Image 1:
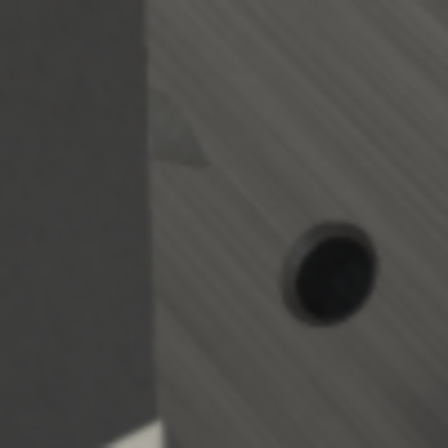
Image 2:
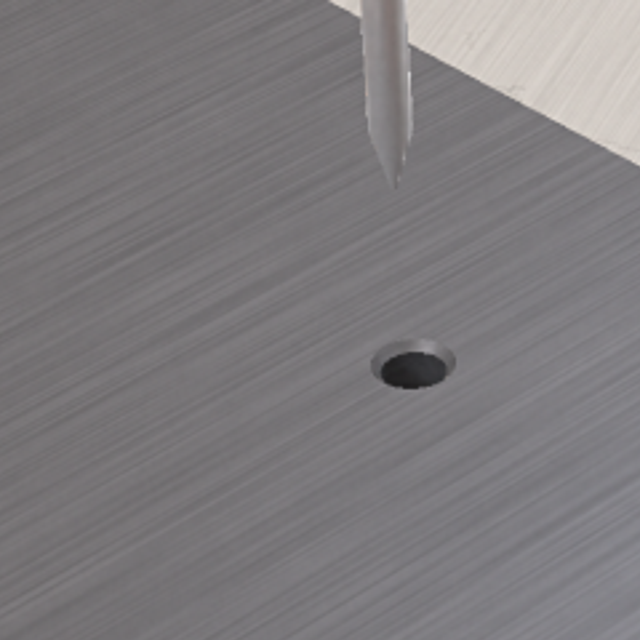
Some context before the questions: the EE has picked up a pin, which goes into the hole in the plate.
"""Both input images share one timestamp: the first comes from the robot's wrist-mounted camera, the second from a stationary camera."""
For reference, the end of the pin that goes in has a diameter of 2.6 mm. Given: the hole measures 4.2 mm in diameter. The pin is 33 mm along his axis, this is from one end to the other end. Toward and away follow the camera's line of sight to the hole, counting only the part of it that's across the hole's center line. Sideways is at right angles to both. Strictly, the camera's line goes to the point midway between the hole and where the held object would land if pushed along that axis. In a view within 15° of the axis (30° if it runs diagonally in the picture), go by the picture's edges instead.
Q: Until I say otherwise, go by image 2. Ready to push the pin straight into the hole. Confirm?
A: Yes. It's lined up and straight, so guide it straight in.
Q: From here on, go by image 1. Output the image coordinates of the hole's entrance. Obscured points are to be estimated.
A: x=328, y=273
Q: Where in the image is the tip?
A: x=203, y=164
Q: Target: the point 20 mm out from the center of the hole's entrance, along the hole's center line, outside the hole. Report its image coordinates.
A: x=129, y=113
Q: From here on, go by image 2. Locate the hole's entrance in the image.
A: x=413, y=363
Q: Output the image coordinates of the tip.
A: x=394, y=187
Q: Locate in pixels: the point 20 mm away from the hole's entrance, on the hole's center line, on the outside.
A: x=396, y=78
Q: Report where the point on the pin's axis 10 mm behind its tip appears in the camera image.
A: x=385, y=36
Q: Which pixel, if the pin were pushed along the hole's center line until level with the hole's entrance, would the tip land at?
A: x=404, y=365
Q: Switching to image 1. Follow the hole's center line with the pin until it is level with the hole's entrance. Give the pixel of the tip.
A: x=326, y=263
